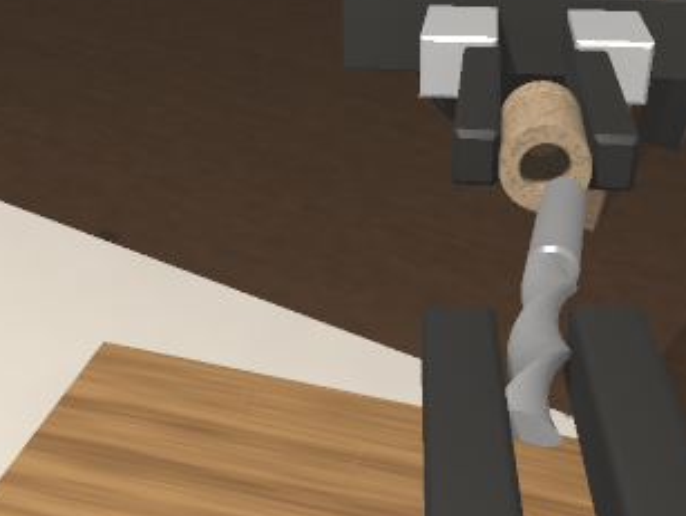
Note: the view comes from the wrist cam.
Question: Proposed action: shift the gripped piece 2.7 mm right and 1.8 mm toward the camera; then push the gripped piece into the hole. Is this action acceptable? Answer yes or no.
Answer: No. That move goes the wrong way. Tilt the gripped piece's rear end 6° right and 6° away from the camera, pivoting on its leading end. Move the gripped piece 2.7 mm left and 1.8 mm toward the camera. Then slide it straight in.

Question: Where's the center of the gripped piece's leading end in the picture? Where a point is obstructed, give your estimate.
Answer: (563, 196)

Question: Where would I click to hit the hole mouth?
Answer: (545, 169)

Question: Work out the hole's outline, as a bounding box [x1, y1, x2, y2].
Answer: [519, 144, 571, 192]

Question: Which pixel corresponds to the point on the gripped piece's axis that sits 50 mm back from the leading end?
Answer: (545, 313)

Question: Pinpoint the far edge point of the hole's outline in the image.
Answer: (548, 192)

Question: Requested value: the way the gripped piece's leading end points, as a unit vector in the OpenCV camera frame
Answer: [0.20, -0.43, 0.88]

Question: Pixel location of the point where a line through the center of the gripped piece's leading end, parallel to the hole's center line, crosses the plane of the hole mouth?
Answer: (560, 175)
